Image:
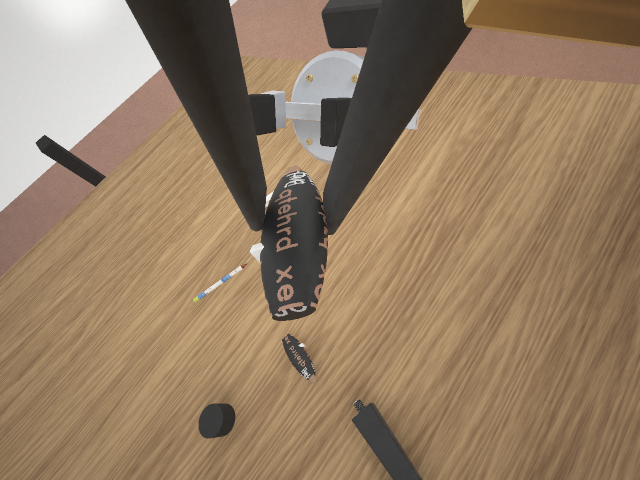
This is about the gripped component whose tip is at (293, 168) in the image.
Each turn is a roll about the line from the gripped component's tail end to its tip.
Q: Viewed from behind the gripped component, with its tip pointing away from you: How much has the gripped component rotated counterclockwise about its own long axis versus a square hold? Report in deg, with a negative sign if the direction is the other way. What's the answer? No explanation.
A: 27

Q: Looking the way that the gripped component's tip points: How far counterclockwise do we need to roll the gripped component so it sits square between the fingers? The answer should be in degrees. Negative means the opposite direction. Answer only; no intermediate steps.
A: -27

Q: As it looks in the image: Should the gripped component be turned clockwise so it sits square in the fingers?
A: yes

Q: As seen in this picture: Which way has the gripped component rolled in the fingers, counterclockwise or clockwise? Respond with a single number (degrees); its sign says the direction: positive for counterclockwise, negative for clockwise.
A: 27
